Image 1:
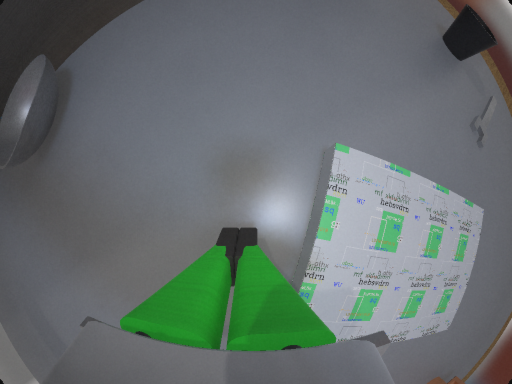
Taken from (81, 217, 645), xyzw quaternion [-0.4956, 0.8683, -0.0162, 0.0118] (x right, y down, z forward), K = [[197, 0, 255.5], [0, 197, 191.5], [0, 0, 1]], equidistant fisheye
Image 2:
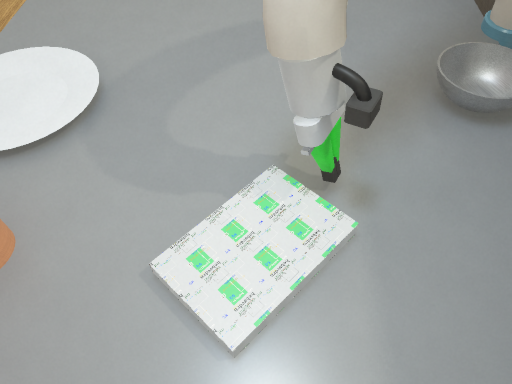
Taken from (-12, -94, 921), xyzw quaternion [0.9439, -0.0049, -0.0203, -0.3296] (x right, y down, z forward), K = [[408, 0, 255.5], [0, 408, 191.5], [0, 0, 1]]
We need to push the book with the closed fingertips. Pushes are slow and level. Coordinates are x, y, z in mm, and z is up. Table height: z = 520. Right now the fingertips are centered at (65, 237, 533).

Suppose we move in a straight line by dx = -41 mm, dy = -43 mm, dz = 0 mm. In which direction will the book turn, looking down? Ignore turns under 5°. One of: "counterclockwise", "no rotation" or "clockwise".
no rotation

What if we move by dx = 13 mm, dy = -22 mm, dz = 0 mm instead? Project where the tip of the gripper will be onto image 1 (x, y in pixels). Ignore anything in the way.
(260, 201)

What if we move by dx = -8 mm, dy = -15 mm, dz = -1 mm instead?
(269, 238)
